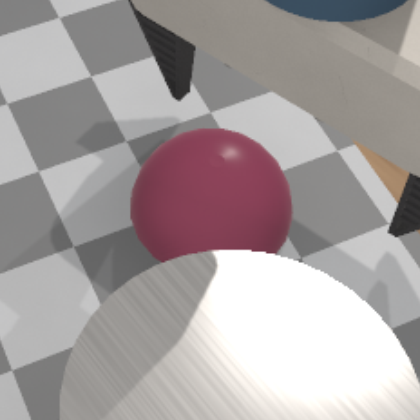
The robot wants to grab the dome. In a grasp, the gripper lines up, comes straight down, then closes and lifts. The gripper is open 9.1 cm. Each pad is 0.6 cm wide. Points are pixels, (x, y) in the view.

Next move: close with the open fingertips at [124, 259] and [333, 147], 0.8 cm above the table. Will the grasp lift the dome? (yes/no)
yes
